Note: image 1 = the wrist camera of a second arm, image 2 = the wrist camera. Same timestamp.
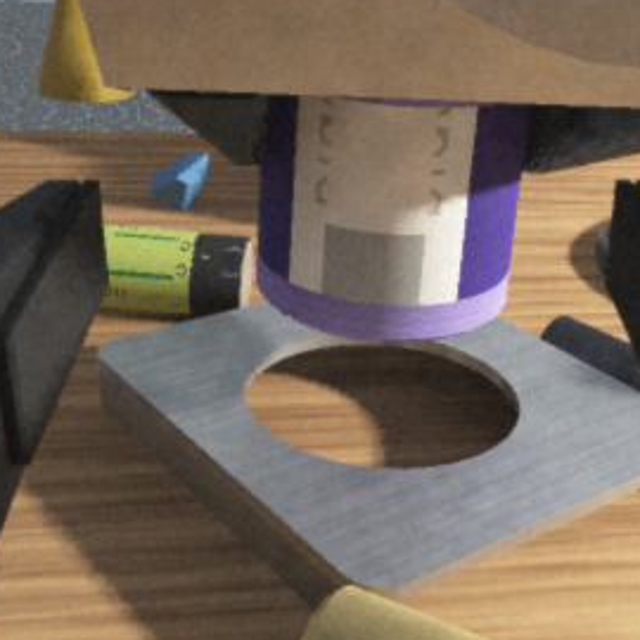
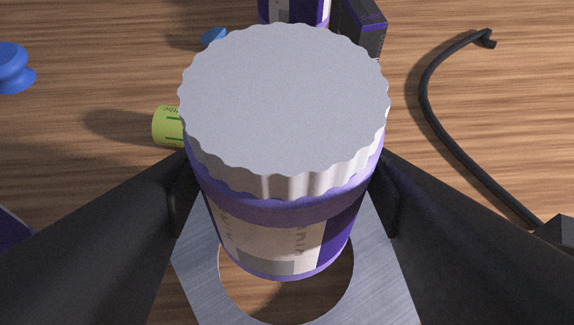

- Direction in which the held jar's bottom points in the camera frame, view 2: [0.00, 0.55, 0.83]
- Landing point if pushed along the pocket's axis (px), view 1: x=373, y=375
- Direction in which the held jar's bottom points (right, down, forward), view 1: [-0.07, 0.93, 0.37]
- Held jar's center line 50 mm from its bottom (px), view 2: x=283, y=152

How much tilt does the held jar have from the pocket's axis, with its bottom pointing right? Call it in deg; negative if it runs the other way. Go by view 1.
-0.2

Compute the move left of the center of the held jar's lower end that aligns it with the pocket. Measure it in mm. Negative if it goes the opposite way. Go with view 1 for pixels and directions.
-2.6
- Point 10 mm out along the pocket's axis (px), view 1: x=385, y=357
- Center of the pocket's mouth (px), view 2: x=285, y=252
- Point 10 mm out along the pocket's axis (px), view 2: x=285, y=245
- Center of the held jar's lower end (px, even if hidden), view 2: x=283, y=215
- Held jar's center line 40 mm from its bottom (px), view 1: x=392, y=136
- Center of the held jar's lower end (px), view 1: x=380, y=289
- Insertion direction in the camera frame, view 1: [-0.07, 0.93, 0.36]
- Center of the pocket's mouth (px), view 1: x=382, y=392
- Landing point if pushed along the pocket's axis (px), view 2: x=283, y=236

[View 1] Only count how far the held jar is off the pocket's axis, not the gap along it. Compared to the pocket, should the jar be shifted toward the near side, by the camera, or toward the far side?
Toward the near side, 8.6 mm.

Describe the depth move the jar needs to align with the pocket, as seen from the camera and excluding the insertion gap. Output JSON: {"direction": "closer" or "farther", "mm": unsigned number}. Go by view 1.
{"direction": "closer", "mm": 8.6}

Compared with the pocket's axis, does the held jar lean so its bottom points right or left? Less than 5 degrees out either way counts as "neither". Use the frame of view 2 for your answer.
neither

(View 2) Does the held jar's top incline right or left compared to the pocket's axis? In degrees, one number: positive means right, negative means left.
0.1
